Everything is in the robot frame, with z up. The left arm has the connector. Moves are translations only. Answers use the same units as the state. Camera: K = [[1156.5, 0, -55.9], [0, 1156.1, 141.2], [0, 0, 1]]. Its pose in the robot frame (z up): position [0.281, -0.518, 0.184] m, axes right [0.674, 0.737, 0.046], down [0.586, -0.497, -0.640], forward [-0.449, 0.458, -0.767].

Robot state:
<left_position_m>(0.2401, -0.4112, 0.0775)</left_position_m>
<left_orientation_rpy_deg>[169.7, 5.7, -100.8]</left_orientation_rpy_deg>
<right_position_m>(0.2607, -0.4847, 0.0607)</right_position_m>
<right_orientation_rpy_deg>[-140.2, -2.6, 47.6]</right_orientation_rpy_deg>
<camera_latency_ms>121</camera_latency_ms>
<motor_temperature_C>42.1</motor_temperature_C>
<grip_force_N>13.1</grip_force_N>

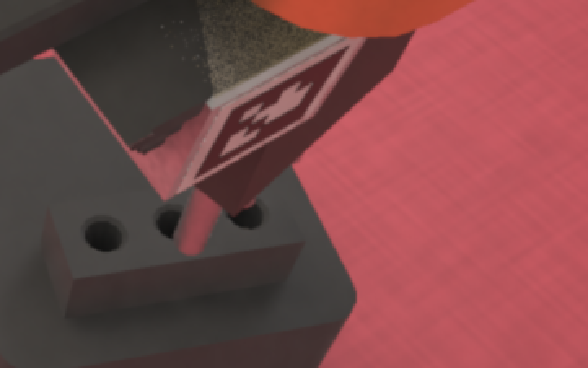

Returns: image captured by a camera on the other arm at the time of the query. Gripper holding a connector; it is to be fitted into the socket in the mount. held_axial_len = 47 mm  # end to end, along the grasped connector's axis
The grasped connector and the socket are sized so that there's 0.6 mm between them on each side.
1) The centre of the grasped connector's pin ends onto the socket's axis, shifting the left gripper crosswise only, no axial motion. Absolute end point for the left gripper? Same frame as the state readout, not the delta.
(0.2329, -0.4135, 0.0775)
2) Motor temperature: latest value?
42.1 C
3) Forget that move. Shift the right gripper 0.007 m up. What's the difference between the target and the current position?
(0.0000, 0.0000, 0.0070)
